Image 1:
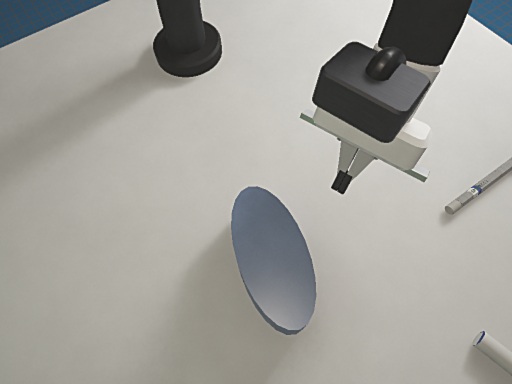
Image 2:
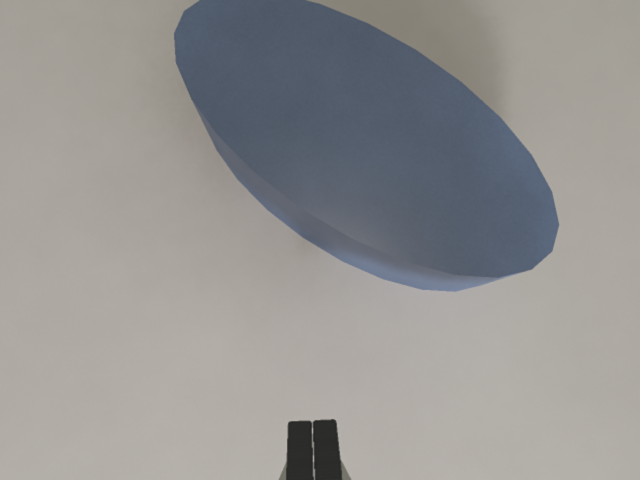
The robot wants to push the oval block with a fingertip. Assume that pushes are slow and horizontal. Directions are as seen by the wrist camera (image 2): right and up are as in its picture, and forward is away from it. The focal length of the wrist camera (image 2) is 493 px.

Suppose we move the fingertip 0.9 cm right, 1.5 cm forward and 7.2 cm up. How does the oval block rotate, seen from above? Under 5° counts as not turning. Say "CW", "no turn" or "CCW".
no turn
